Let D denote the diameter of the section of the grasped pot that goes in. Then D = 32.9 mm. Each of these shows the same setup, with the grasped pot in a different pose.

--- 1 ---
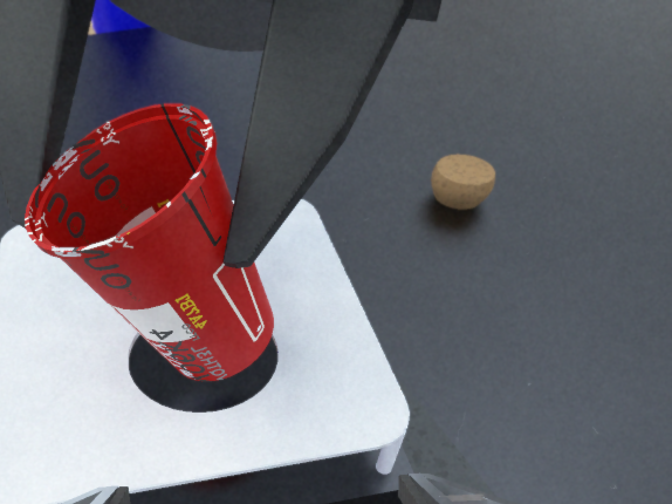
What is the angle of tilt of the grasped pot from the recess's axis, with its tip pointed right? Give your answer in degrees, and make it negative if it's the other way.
21.4

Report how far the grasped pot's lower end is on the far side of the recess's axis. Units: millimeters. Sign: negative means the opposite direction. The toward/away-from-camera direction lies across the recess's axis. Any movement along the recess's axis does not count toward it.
-2

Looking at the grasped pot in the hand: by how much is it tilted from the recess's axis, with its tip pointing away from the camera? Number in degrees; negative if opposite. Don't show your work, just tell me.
2.7
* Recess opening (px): (203, 353)

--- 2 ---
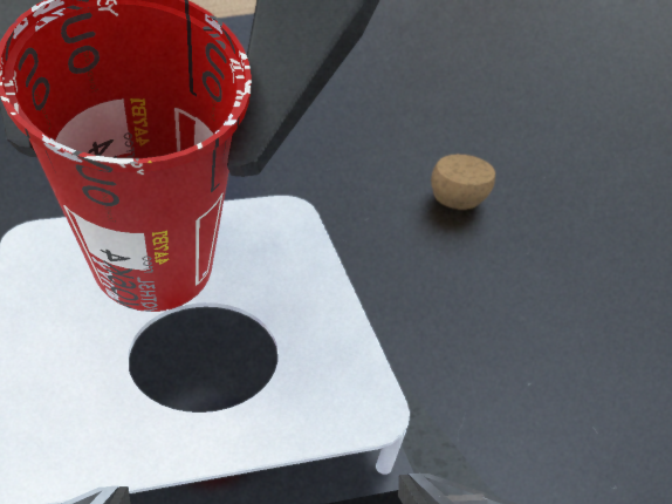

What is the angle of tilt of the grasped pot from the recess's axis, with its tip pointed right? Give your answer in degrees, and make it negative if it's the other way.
-2.1

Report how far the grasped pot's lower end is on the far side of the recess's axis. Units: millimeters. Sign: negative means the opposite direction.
10

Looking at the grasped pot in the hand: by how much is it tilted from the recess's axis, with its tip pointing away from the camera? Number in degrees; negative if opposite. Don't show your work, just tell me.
16.1
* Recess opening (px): (203, 353)

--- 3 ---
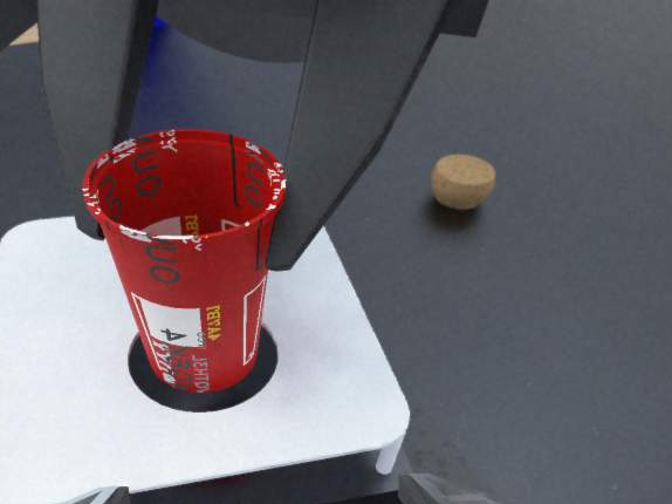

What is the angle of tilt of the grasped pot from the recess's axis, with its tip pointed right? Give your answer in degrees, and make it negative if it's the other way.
0.0

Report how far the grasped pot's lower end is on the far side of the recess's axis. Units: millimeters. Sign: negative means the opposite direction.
0

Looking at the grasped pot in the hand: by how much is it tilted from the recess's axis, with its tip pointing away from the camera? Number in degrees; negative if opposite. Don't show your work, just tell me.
0.0
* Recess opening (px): (203, 353)

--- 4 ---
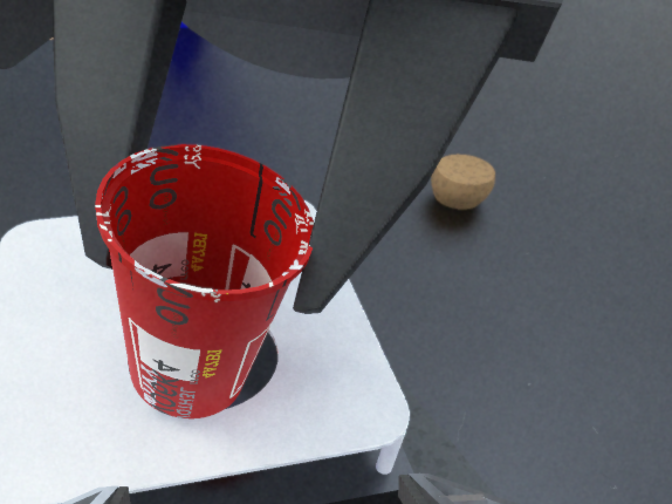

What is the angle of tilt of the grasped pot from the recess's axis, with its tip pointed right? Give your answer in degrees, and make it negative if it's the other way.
-9.4

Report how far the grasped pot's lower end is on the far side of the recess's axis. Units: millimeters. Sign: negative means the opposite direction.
-10

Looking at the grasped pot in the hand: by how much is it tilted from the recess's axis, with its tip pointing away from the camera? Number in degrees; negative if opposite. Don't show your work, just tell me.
6.8
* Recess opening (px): (203, 353)

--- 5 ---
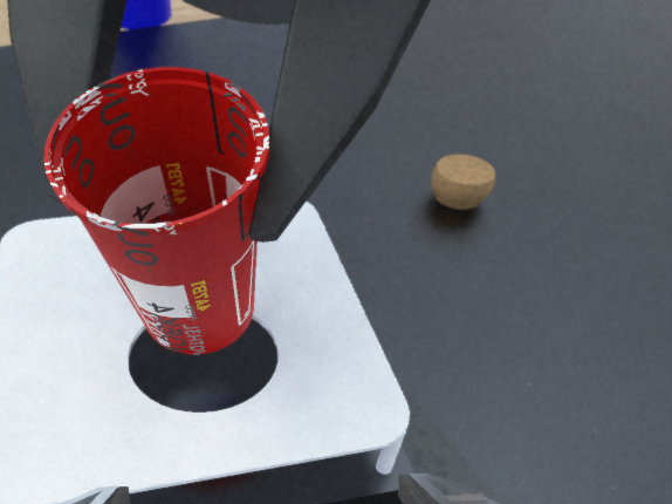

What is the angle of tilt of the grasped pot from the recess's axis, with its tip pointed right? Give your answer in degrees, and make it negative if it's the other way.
5.1

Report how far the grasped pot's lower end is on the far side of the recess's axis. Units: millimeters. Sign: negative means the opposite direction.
6

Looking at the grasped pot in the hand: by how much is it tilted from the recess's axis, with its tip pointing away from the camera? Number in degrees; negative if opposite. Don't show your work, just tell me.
12.2
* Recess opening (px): (203, 353)

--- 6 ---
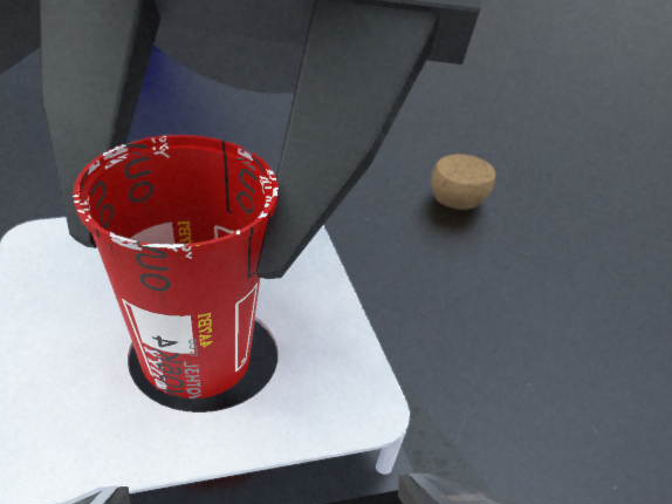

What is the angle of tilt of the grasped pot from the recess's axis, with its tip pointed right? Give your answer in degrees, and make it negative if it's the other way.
-0.4

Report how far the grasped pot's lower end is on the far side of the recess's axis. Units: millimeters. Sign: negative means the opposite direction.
-1

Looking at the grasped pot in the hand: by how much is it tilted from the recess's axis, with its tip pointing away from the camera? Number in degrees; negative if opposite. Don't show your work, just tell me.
0.2
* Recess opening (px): (203, 353)

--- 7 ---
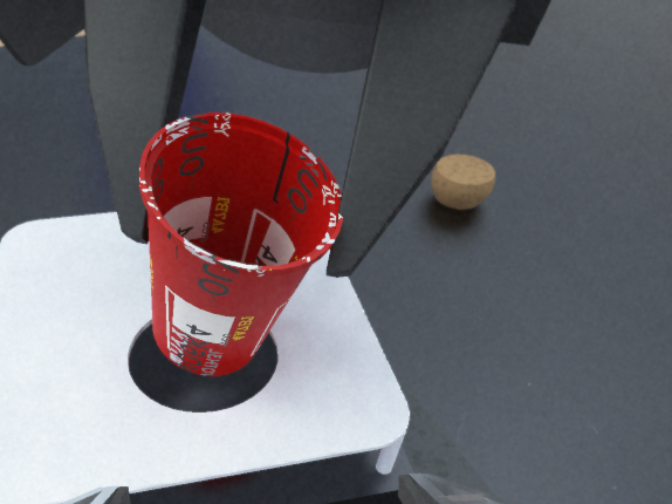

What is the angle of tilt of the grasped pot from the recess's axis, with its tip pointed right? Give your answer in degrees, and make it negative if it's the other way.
-11.5

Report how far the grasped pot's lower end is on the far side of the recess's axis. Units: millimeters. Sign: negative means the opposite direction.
5

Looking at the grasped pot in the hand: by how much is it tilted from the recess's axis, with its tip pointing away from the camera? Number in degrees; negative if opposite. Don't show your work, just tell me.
13.1
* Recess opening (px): (203, 353)

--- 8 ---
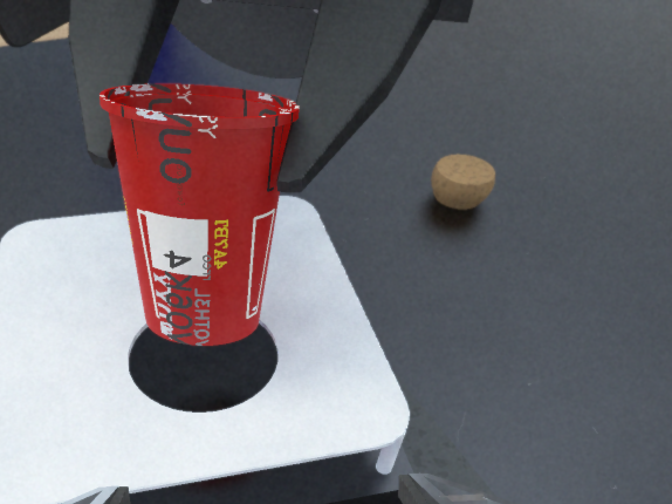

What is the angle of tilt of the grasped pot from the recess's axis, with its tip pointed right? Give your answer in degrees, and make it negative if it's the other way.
-4.6

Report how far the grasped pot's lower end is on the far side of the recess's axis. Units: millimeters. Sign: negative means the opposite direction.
2

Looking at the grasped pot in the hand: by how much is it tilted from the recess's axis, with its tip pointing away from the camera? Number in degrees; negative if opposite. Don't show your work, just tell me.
-15.1
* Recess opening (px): (203, 353)
